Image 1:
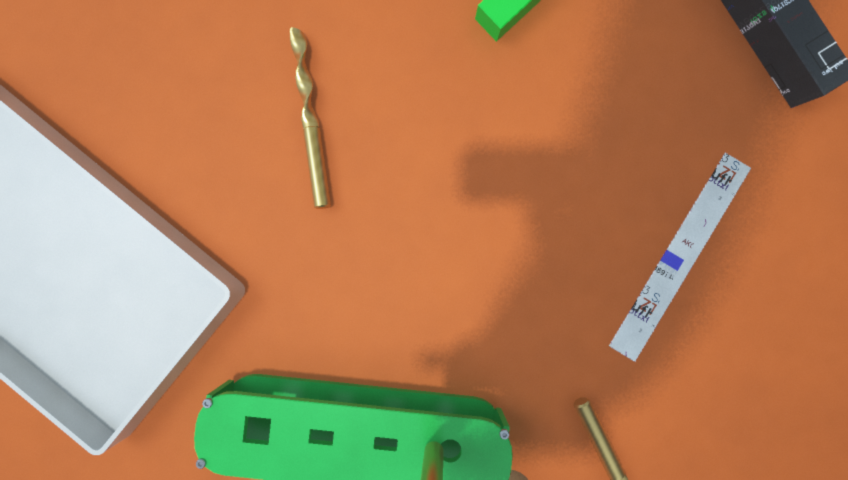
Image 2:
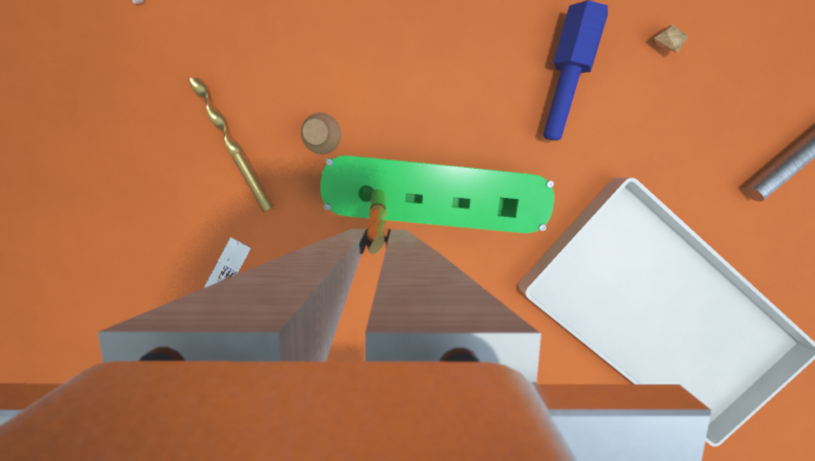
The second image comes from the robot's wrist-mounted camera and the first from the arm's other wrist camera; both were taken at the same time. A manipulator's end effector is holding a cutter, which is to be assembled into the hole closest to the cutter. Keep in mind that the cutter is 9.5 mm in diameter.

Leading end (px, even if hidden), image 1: [434, 450]
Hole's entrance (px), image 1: [450, 450]
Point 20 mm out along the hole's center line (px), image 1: [453, 475]
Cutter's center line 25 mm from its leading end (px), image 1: [432, 476]
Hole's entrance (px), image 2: [366, 193]
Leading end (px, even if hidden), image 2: [378, 195]
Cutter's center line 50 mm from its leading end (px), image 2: [377, 213]
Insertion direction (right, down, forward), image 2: [-0.02, -0.19, 0.98]
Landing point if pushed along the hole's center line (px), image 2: [378, 195]
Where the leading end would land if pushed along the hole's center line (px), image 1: [433, 448]

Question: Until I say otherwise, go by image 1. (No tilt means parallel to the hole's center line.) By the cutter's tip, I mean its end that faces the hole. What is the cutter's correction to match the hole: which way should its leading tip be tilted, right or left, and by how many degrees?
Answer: Left, 3 degrees

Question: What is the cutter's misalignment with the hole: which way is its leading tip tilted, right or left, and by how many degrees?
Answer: Right, 3 degrees

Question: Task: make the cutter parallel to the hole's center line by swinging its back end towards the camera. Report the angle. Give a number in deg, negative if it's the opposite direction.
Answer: -6

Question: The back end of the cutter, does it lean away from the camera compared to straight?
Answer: No

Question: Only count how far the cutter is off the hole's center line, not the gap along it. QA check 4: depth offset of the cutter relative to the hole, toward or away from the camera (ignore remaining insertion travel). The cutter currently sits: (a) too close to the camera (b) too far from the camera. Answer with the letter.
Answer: a

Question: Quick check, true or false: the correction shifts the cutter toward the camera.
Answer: False
